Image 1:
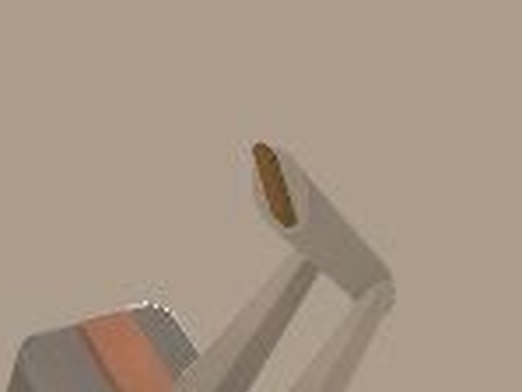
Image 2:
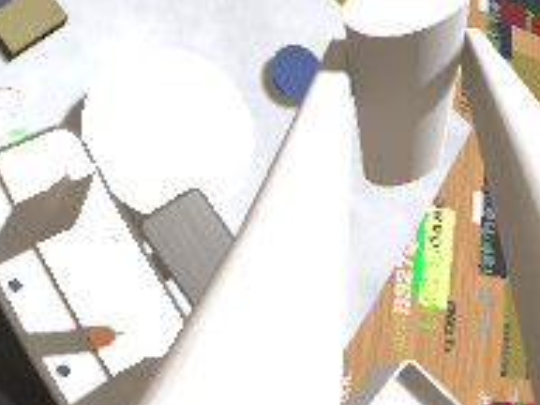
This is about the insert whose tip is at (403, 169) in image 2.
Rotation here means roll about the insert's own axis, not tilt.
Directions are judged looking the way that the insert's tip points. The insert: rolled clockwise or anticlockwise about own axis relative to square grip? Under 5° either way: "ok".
anticlockwise
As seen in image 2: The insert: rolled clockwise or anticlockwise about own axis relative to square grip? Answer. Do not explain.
anticlockwise
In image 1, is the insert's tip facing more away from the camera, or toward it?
toward
